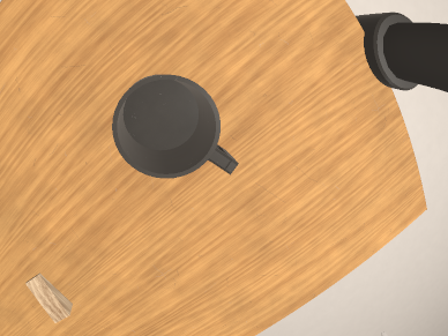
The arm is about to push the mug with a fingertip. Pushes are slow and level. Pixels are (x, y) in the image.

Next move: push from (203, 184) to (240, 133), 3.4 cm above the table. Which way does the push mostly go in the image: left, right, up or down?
up

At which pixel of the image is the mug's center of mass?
(169, 122)

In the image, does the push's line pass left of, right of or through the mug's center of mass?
Right of it

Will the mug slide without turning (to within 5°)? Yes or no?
No
